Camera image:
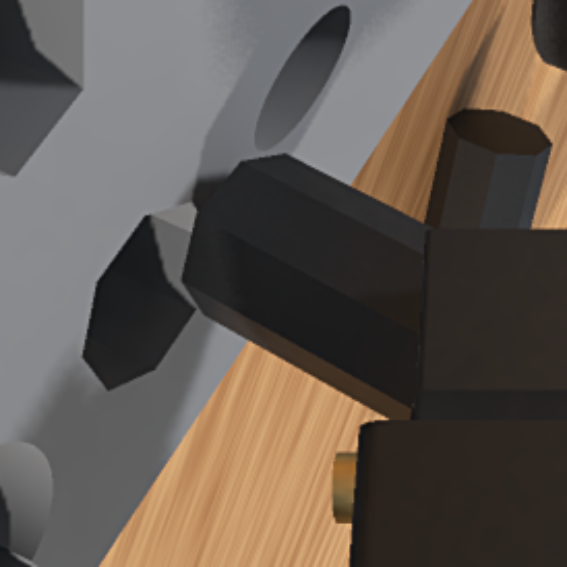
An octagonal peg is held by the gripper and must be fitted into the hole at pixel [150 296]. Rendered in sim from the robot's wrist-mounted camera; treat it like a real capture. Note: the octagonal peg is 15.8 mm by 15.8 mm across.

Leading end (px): [244, 234]
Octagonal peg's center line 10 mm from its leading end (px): [328, 279]
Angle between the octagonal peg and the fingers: 58°
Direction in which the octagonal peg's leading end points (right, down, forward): [-0.84, -0.44, 0.31]
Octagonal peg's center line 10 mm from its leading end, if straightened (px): [335, 274]
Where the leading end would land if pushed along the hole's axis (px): [208, 218]
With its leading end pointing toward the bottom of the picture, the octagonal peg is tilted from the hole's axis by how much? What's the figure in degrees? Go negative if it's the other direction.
-4
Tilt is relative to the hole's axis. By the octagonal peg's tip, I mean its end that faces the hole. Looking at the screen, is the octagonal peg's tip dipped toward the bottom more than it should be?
No
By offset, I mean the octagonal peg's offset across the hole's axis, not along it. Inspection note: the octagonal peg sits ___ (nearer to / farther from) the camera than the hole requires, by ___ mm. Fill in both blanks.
Farther from, 3.8 mm
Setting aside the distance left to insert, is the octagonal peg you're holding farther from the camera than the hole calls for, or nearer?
Farther
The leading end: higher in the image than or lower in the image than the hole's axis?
Higher
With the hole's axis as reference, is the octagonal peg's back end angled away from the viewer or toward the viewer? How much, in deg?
6° toward
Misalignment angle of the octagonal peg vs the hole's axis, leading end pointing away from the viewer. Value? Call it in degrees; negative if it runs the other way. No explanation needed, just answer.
6
